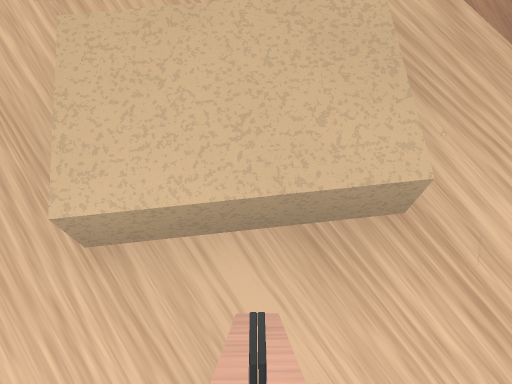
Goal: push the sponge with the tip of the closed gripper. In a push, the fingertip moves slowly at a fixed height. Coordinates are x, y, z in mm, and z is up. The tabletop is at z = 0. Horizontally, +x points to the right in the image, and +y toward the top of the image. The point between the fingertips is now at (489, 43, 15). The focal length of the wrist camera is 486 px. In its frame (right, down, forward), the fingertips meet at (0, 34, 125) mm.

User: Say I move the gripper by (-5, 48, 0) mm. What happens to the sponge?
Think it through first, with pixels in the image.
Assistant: The push goes from (257, 323) to (238, 154).
In the image, it goes mostly up.
The center of mass is at (234, 116).
The push's line passes through the center of mass.
Pushing up, through the center of mass, slides it with almost no turn.
Answer: It slides along with almost no turn.

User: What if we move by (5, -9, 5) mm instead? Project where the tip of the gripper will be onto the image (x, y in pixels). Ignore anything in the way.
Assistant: (279, 359)
